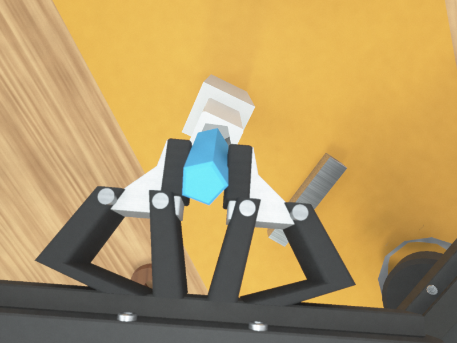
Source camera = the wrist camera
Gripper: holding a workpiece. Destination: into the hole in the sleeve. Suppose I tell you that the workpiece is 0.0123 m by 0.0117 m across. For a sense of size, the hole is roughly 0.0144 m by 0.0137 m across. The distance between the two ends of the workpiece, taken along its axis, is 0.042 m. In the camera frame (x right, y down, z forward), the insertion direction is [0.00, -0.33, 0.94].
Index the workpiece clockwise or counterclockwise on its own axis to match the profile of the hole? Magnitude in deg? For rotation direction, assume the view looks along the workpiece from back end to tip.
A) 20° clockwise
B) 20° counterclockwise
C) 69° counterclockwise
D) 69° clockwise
A
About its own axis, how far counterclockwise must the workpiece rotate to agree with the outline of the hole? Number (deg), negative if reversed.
-20
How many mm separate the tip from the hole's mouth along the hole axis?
Unclear from nearly end-on: about 3 to 17 mm. A look from the side would help.
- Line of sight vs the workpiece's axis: 15°
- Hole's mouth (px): [214, 139]
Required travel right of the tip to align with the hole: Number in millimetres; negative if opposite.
1
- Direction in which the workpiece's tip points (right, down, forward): [0.00, -0.33, 0.94]
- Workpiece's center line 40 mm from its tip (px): [203, 181]
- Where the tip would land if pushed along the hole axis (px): [212, 137]
